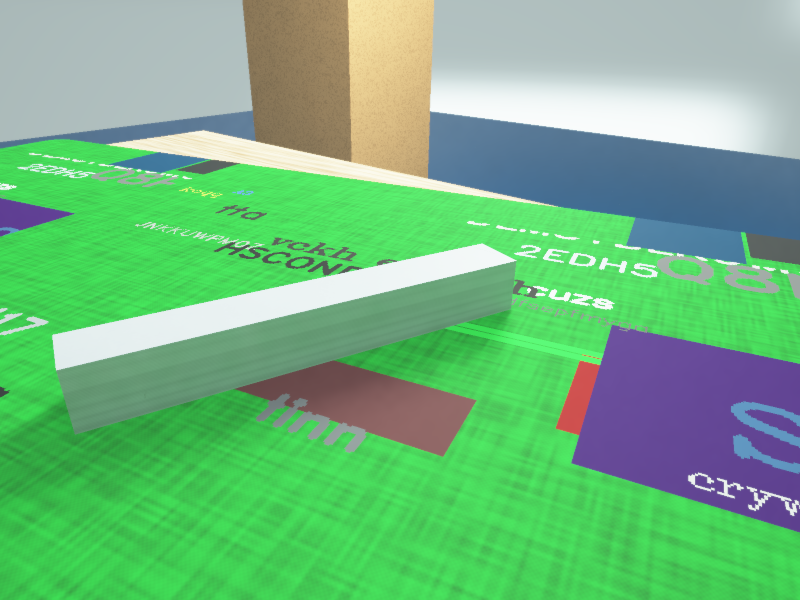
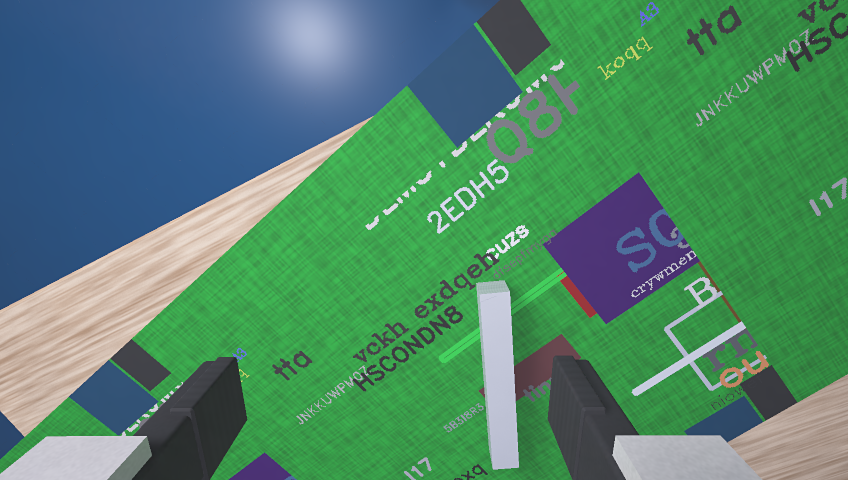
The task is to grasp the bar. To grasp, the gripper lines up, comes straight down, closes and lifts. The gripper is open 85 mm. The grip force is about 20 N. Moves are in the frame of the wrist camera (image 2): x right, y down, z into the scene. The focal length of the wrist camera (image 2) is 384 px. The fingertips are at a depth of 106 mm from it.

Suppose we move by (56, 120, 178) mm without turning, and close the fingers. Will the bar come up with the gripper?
Yes.

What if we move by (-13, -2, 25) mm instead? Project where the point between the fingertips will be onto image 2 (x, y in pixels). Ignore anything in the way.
(363, 353)

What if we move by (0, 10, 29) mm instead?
(401, 384)

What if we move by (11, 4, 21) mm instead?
(433, 377)

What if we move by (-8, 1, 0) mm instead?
(365, 393)
